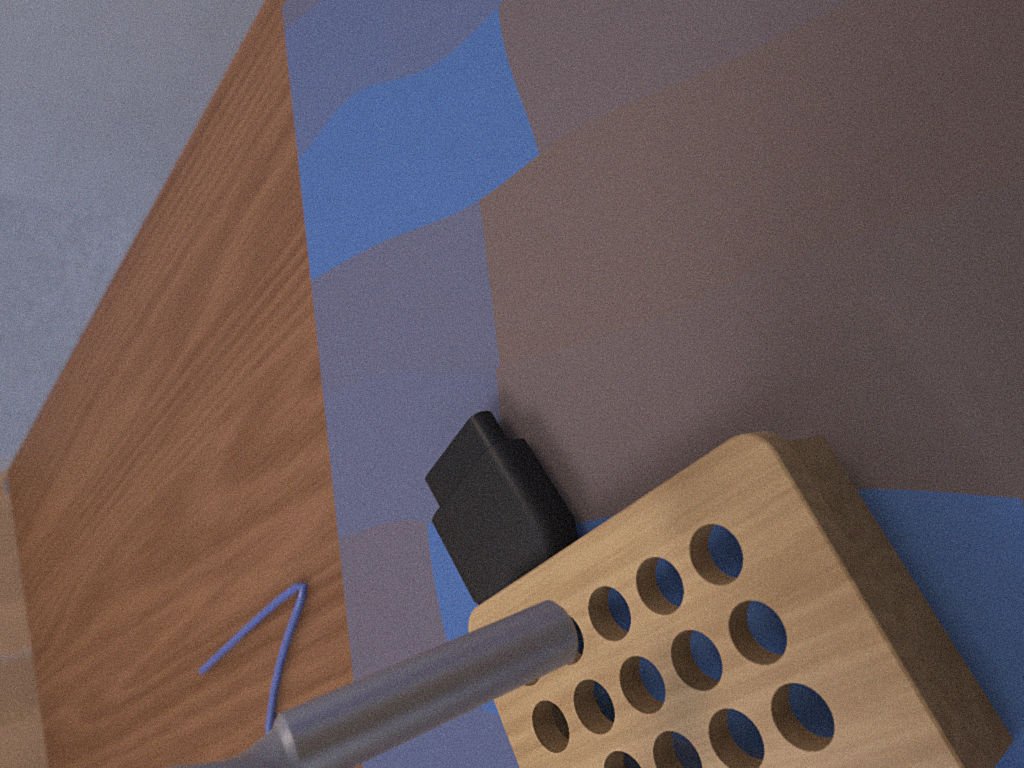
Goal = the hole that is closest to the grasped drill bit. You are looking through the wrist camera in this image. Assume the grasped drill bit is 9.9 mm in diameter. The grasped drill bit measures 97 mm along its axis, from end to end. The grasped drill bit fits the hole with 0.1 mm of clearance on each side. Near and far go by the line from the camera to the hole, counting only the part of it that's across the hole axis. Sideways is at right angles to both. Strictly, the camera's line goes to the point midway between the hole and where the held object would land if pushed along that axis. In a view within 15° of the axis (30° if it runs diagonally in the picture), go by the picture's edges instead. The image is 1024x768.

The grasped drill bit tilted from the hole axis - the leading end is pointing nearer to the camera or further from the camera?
nearer
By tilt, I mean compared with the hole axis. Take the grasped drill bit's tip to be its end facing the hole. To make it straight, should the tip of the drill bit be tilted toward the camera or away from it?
The tip should be tilted 17° away from the camera.
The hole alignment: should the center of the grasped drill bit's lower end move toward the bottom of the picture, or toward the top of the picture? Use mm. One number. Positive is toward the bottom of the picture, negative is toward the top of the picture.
-1
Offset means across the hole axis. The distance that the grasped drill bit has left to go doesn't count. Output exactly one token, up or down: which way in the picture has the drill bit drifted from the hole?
down
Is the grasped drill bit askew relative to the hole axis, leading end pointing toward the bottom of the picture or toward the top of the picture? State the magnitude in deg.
3° up
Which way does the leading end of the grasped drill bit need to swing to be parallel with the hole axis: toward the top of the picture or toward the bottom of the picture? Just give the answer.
down
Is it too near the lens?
No
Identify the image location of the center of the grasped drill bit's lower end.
[562, 628]
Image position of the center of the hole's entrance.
[659, 585]
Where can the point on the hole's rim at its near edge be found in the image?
[681, 577]
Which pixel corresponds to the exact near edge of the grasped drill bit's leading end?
[574, 625]
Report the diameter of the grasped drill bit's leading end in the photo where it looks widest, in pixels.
53
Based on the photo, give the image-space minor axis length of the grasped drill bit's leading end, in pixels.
23
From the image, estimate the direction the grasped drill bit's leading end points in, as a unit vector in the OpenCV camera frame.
[0.84, -0.20, 0.51]
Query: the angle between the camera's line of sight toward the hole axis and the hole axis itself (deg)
38
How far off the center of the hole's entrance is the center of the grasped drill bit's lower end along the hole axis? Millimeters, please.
25 mm
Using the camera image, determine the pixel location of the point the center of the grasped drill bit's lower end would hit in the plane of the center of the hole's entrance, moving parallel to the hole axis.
[655, 594]
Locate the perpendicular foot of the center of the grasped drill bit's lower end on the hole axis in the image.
[566, 619]
